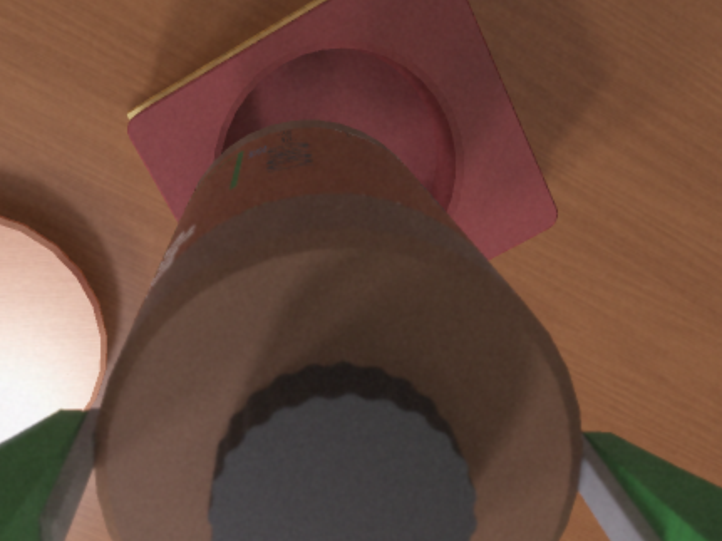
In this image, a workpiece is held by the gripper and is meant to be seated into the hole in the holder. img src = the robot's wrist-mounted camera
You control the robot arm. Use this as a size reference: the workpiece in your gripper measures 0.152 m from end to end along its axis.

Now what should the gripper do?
Swing the workpiece's rear end 2 deg right, pivoting on its leading end. Move the workpiece 12 mm right and 14 mm up in the image. Then push it straight in.
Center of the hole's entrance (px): (338, 175)
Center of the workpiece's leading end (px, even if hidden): (305, 249)
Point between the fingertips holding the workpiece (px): (331, 433)
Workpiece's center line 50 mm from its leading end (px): (311, 299)
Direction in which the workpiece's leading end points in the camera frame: [0.04, -0.40, 0.92]
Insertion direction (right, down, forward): [0.00, -0.37, 0.93]
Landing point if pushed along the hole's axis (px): (295, 224)
